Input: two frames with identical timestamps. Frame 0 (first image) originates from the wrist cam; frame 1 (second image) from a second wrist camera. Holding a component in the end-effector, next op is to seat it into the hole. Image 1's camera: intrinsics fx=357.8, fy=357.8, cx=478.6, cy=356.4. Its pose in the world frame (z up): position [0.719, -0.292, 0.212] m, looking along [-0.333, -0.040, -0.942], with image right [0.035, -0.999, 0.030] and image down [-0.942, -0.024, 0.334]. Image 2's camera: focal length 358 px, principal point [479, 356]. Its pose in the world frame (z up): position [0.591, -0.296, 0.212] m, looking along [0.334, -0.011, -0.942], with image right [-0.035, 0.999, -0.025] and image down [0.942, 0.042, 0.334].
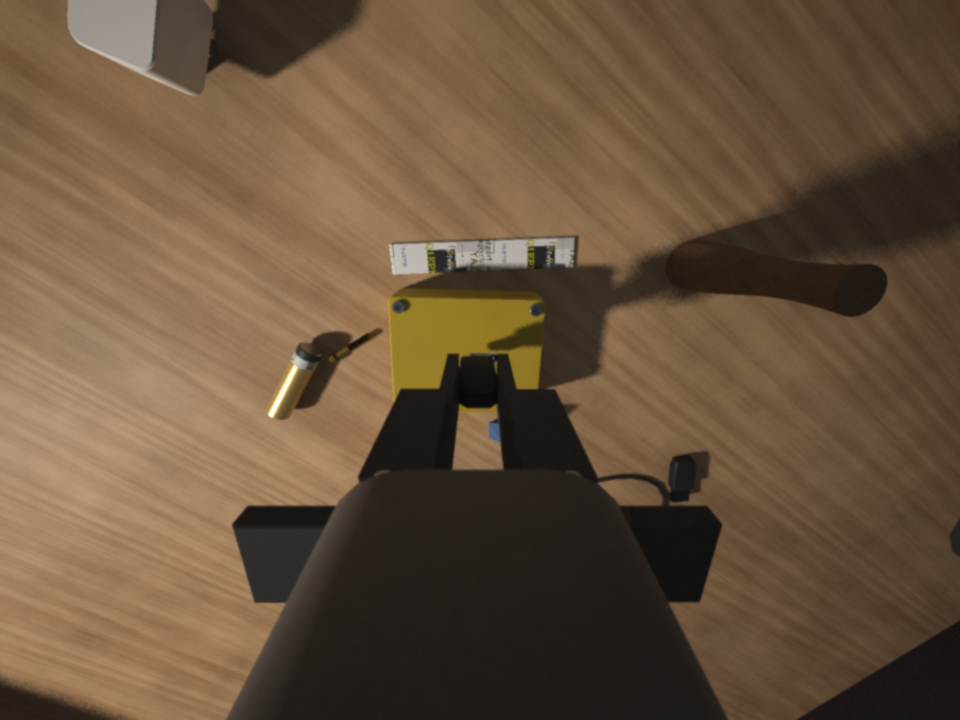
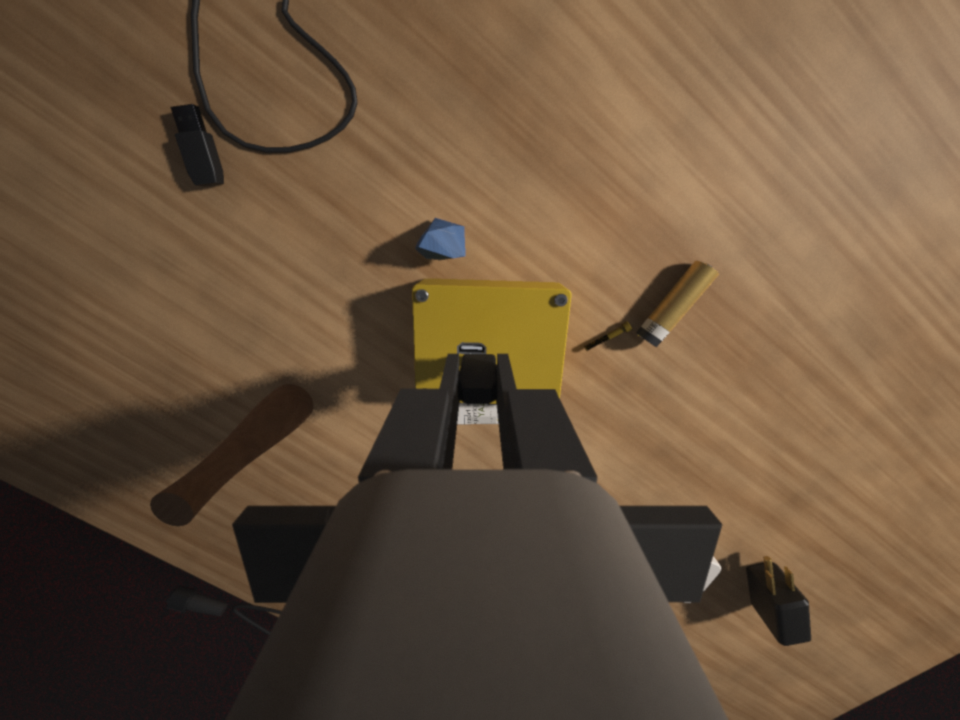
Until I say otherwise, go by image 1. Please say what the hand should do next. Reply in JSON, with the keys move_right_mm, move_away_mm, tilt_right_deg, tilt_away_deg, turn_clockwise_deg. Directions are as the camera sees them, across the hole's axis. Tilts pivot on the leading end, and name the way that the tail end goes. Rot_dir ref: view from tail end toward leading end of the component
{"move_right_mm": 4.1, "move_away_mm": 3.1, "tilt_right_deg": 0, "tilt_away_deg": -1, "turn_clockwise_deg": 1}
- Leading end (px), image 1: [476, 359]
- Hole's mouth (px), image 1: [484, 358]
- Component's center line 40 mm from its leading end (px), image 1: [478, 392]
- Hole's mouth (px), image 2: [471, 348]
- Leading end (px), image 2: [479, 357]
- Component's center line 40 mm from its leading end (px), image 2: [477, 388]
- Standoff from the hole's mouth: 0.008 m
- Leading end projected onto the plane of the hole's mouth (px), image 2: [479, 353]
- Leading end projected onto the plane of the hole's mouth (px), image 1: [476, 354]
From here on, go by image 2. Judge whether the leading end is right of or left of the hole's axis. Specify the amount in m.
Right, 0.005 m
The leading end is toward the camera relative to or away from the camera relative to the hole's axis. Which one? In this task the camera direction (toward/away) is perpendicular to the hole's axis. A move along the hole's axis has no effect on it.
Away
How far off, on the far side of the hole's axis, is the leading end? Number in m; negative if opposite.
0.002
